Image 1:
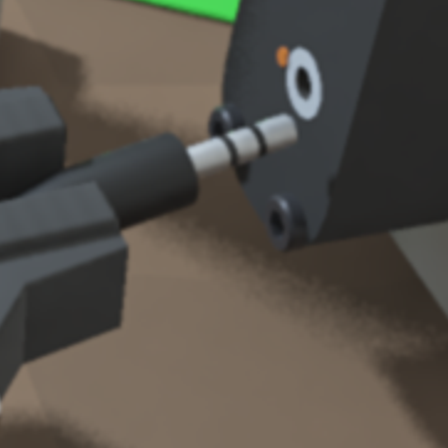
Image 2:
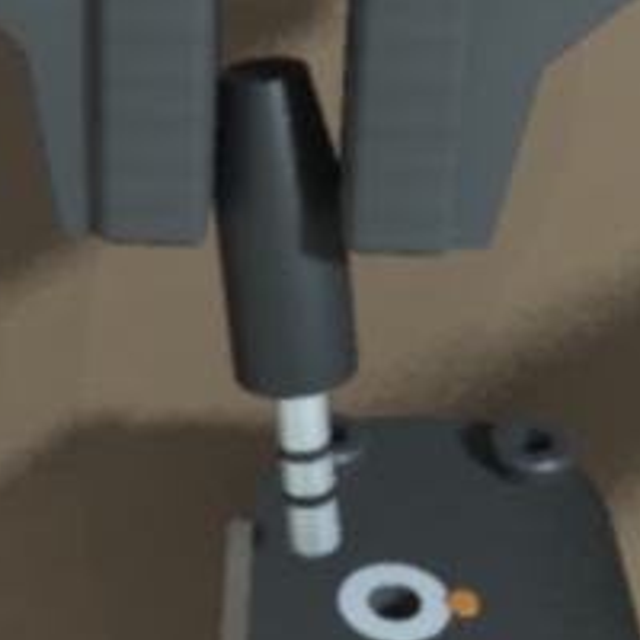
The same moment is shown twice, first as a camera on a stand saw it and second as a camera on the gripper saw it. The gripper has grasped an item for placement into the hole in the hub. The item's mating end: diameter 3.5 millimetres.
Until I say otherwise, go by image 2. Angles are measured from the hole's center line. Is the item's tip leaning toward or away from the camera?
It's leaning toward the camera.
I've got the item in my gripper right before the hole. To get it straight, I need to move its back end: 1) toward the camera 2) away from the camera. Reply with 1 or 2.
1
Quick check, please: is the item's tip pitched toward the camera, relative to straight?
Yes
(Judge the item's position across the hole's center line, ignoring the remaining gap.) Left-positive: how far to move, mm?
-6 mm
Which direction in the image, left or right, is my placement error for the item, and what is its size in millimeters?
Left, 6 mm
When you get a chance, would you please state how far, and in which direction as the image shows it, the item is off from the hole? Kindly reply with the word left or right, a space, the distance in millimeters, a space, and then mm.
left 6 mm
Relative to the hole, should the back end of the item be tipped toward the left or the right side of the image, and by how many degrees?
Toward the right side, 8 degrees
